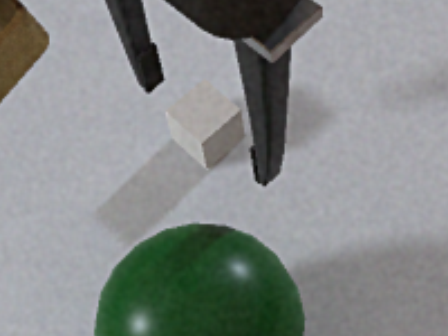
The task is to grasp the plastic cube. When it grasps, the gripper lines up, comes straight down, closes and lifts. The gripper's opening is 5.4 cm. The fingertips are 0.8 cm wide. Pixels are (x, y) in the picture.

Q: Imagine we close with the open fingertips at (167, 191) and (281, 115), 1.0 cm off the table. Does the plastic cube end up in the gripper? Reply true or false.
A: false
